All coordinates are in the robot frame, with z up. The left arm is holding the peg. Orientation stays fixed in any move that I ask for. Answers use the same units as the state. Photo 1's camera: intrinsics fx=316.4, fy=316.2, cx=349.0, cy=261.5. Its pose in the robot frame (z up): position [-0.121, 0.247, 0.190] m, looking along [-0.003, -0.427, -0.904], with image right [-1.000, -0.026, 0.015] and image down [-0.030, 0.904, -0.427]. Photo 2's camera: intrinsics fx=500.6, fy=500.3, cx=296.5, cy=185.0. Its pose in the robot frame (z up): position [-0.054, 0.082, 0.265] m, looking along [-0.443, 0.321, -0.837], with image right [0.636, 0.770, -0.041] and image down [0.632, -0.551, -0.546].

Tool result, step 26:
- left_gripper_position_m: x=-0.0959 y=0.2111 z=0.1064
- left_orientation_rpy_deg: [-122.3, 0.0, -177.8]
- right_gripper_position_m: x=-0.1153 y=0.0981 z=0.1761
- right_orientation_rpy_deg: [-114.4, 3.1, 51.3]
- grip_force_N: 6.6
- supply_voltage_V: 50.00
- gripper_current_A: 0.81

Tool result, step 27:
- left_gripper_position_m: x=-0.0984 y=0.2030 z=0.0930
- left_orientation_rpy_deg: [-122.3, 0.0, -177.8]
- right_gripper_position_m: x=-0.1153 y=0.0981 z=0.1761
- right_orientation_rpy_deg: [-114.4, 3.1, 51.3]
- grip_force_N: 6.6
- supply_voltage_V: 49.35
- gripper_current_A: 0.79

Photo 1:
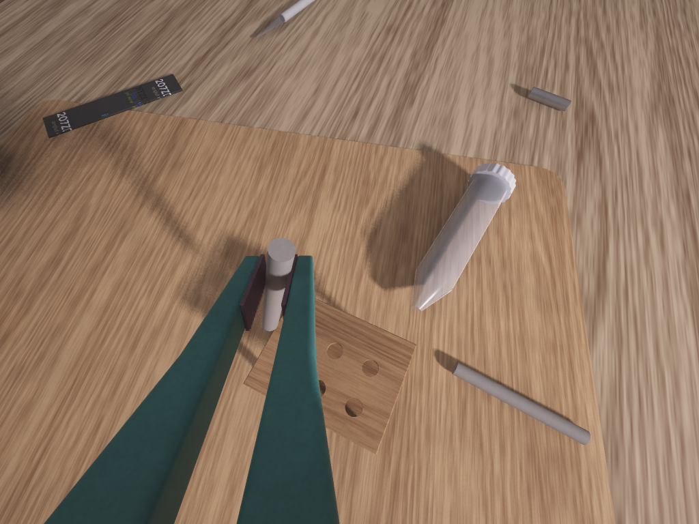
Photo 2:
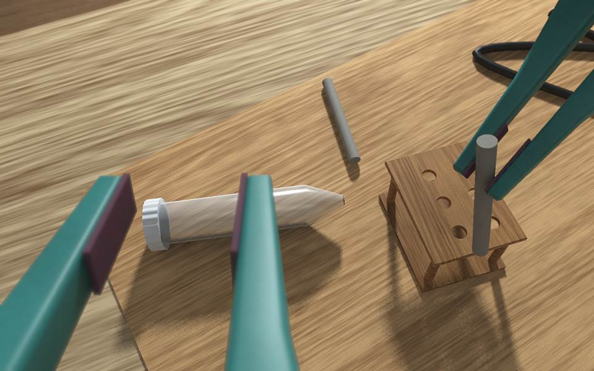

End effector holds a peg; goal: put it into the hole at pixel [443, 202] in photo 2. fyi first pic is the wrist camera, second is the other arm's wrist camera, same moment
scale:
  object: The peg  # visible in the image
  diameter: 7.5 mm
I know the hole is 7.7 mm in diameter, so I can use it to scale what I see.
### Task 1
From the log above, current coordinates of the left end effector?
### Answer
x=-0.0984 y=0.2030 z=0.0930
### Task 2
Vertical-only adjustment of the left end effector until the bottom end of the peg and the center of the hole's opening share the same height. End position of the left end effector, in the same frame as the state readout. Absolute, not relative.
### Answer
x=-0.0984 y=0.2030 z=0.0869
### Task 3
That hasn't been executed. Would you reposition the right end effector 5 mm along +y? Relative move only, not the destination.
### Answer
x=0.0000 y=0.0050 z=0.0000
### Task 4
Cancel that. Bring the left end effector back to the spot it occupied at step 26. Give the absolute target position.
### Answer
x=-0.0959 y=0.2111 z=0.1064
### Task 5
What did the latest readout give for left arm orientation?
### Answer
[-122.3, 0.0, -177.8]
